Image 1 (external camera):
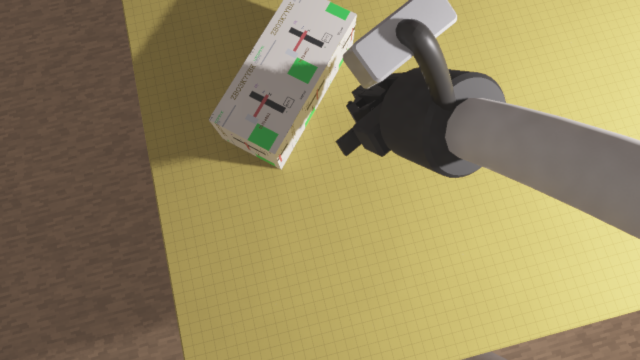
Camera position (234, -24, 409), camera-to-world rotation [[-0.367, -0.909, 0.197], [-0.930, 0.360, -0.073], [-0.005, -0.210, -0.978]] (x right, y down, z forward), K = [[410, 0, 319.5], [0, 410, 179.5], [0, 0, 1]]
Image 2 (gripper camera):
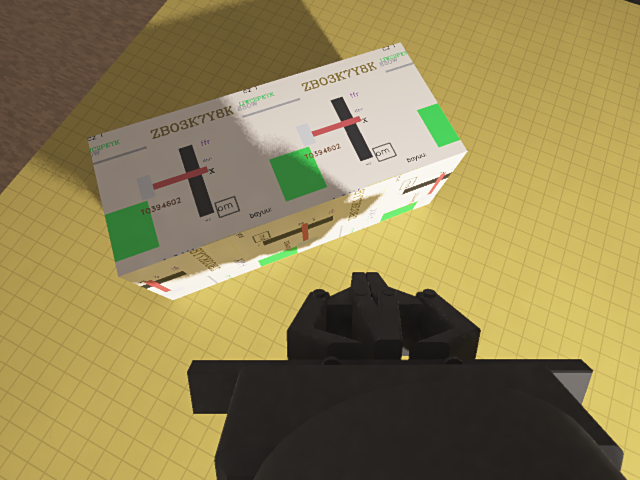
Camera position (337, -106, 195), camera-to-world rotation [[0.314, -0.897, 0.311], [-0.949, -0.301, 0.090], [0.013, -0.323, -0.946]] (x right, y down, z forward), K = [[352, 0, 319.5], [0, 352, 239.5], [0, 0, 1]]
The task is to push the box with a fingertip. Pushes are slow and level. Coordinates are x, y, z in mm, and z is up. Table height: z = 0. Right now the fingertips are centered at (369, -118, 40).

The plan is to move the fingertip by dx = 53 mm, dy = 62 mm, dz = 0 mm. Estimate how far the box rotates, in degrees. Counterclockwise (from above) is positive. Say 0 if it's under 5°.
0

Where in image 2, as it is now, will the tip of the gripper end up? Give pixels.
(274, 157)

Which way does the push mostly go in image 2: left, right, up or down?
up

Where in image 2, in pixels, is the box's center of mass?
(282, 175)

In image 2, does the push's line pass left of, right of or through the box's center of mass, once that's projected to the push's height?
Through it
